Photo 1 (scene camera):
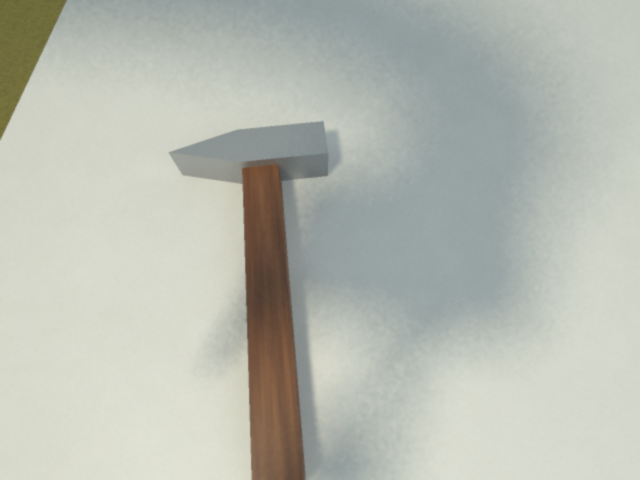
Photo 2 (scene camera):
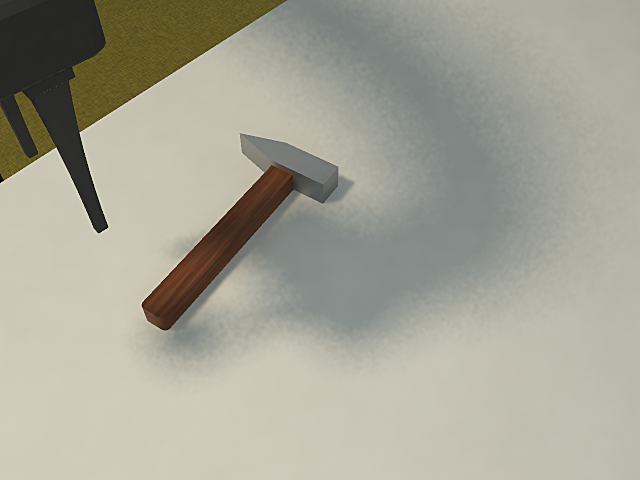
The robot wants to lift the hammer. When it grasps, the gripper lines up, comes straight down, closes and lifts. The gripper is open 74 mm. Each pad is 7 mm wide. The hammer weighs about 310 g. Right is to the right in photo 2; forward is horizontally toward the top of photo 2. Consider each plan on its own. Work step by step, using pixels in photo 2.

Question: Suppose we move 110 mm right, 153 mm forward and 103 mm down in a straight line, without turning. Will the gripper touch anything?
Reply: Path of the gripper's tip: (65, 190) to (275, 137)
Height above the table: 115 mm to 12 mm
After 194 mm, a finger hits the hammer at (293, 163).
Answer: Yes

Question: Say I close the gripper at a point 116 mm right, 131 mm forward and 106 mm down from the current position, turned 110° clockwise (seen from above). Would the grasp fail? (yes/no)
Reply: Open fingertips: (239, 171) and (323, 147)
Their height above the table: 9 mm
Way in: clear.
The fingers overlap it by 14 mm from their tips.
Width at the pads: 26 mm
Once gripped, the pads press on it about 10° from head-on.
Weight: about 310 g
Center of mass: (286, 175), 20 mm horizontally from the middle of where it's gripped
The pads can hold that.
Answer: no

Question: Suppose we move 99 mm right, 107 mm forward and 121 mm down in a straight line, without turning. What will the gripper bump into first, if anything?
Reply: Path of the gripper's tip: (65, 190) to (260, 193)
Height above the table: 115 mm to -5 mm
After 182 mm, a finger hits the table at (229, 166).
Answer: The table
